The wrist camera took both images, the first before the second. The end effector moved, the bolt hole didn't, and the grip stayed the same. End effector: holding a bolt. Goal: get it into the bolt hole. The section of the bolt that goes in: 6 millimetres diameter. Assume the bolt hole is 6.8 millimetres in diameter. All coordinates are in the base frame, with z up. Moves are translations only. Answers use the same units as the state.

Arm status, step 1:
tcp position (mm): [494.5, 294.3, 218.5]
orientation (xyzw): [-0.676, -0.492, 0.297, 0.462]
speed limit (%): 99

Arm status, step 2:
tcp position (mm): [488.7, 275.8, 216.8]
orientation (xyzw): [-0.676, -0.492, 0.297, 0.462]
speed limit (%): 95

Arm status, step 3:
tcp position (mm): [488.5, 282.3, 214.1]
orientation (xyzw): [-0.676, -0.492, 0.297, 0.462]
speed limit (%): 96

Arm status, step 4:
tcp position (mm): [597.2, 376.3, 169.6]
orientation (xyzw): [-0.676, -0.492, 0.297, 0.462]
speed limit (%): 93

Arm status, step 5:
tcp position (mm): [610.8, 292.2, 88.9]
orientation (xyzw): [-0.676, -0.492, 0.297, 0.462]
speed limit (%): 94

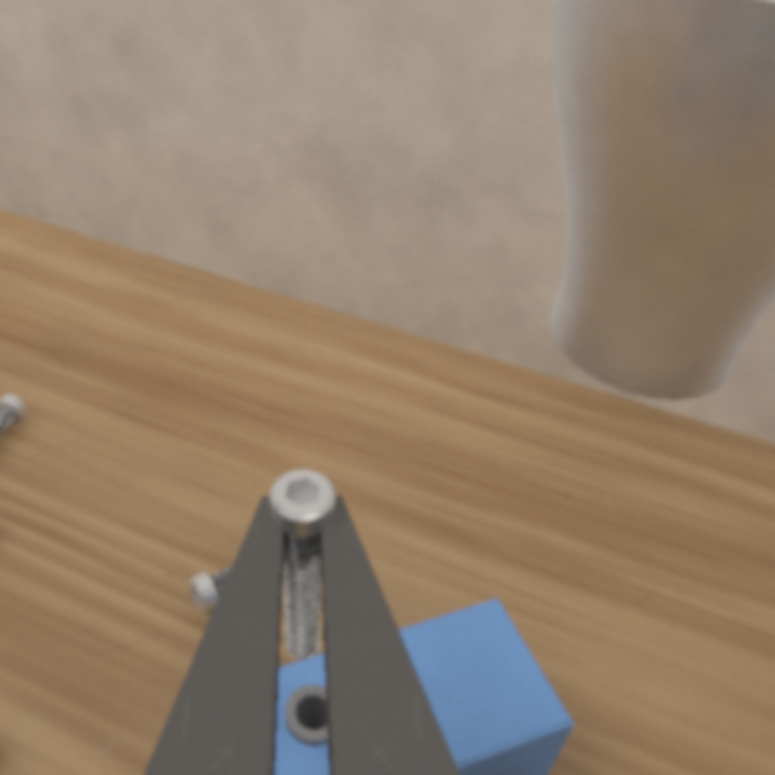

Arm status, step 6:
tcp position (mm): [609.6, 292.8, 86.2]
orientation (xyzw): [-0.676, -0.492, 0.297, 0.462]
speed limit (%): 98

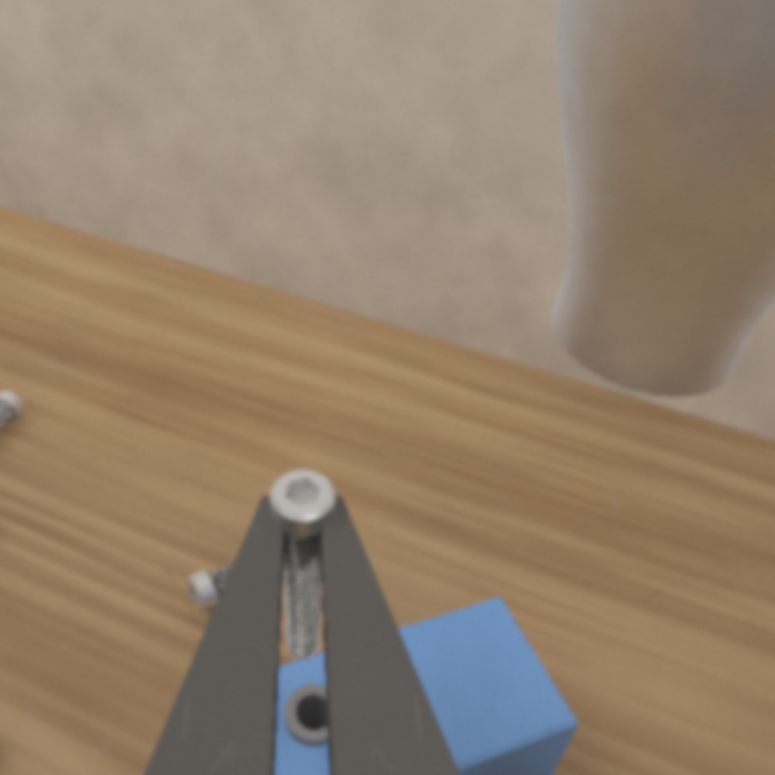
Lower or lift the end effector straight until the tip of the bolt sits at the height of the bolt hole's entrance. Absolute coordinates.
[609.6, 292.8, 63.0]
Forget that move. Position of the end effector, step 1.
[494.5, 294.3, 218.5]
